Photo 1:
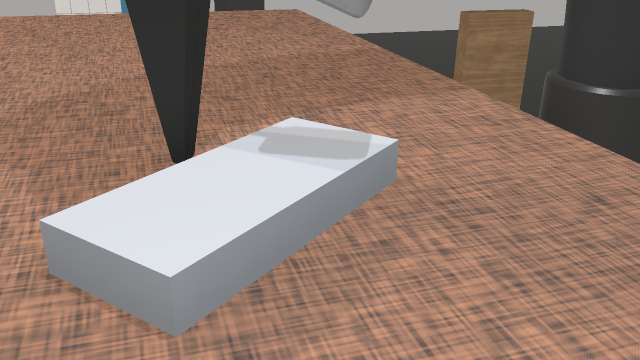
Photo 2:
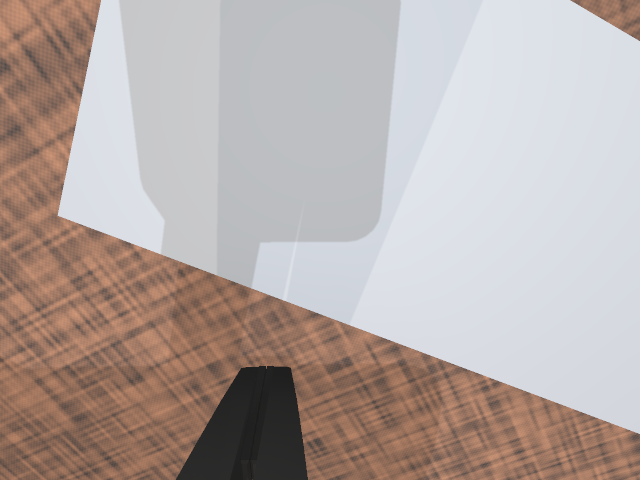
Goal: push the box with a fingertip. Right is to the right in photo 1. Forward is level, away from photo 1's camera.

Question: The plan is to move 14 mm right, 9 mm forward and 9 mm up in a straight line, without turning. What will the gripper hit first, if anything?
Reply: Nothing
